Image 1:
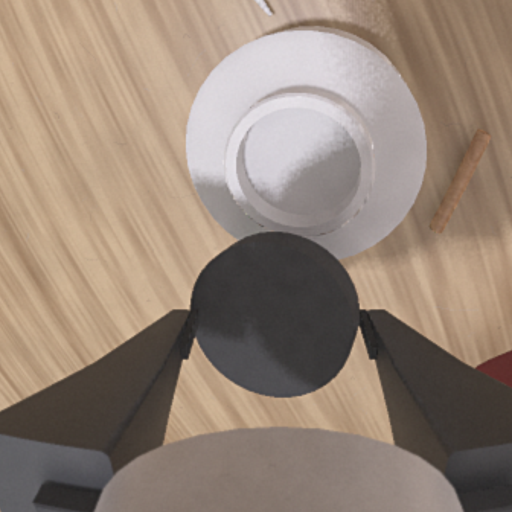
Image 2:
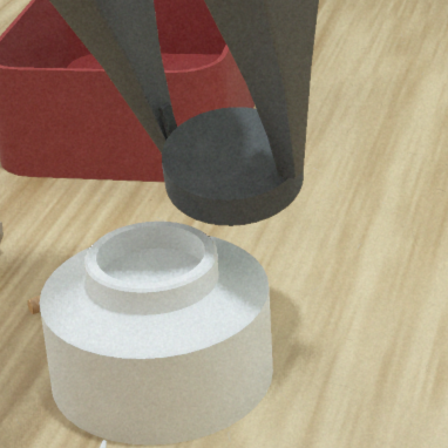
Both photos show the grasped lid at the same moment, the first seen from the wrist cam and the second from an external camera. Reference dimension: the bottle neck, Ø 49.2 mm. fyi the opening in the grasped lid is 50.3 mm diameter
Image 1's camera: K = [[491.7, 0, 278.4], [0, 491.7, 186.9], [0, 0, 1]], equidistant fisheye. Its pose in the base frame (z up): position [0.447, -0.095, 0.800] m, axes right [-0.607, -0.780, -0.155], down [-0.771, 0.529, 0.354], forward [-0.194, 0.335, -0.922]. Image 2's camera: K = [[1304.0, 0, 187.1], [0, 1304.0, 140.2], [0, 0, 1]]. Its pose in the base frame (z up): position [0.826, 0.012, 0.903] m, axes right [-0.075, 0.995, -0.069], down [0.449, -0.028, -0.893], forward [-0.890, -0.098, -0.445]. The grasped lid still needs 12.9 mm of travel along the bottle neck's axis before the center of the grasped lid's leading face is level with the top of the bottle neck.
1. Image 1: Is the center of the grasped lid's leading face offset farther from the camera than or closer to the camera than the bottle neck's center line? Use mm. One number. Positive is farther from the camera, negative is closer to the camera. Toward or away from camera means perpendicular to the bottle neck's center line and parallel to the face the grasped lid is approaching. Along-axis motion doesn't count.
44.1
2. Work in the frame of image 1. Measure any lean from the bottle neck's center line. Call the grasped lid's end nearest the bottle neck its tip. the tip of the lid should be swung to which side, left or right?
left
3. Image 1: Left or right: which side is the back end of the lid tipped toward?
Left
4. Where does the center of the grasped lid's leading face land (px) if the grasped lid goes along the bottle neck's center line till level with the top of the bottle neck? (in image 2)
(235, 207)
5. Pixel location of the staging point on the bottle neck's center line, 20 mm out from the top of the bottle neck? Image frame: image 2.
(146, 206)
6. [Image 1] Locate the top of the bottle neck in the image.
(297, 169)
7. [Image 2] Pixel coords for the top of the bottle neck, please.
(150, 253)
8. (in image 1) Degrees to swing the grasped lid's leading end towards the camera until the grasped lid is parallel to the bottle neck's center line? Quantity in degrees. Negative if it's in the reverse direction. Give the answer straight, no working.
9
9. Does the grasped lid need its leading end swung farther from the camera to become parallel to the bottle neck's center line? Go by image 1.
No
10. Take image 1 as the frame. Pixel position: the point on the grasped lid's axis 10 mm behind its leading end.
(271, 320)
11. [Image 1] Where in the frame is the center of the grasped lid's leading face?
(280, 308)
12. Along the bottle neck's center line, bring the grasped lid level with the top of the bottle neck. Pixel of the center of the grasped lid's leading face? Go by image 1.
(285, 288)
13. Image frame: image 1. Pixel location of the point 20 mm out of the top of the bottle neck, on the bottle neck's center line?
(289, 192)
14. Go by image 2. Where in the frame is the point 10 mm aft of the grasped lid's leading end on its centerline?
(232, 158)
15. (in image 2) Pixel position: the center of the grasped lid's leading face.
(234, 178)
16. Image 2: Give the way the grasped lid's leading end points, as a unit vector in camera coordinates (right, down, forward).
[0.09, 0.76, 0.64]
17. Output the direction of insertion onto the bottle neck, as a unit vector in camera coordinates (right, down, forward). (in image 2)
[0.07, 0.89, 0.44]
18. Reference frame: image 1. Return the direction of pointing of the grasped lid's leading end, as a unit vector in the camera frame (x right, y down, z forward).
[0.29, -0.16, 0.94]
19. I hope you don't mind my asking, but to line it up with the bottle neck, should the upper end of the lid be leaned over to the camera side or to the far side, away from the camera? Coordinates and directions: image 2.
Far side
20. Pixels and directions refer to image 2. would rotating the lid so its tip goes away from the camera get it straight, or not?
no
